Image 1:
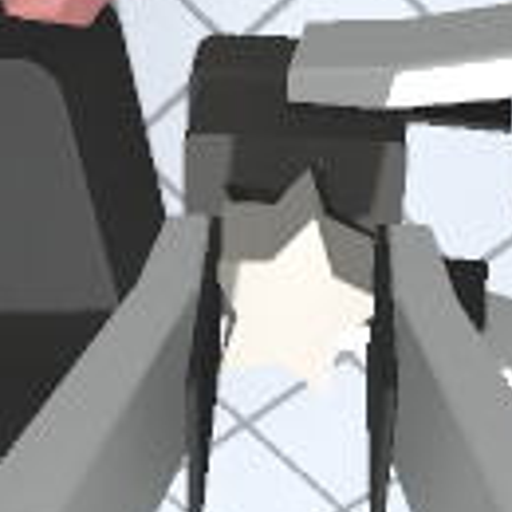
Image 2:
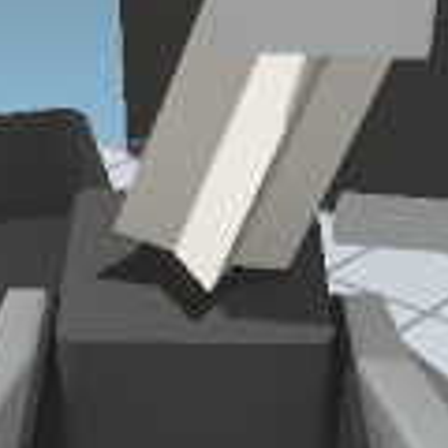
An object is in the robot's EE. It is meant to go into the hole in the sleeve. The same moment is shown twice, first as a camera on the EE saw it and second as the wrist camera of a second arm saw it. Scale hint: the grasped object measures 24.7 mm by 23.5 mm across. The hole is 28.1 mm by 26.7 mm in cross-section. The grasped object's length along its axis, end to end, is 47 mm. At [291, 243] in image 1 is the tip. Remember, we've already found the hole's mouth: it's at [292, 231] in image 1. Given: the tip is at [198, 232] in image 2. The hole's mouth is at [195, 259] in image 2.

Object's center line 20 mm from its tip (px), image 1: [291, 268]
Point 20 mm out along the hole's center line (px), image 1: [288, 295]
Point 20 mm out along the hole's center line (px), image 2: [197, 130]
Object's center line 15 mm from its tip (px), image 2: [238, 142]
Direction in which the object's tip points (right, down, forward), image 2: [-0.34, 0.71, 0.62]
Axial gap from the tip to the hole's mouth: 4.4 mm
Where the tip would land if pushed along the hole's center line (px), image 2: [198, 259]
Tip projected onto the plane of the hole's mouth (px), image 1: [292, 230]

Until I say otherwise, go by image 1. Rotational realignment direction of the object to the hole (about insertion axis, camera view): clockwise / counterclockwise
clockwise

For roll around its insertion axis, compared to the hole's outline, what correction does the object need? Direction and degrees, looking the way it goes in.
Clockwise 7°

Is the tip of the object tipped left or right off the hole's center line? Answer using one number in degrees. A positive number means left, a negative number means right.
1

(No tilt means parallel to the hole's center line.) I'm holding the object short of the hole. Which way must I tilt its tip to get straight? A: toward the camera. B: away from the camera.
A

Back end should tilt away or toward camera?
away

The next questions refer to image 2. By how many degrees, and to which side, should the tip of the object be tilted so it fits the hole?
19° to the right
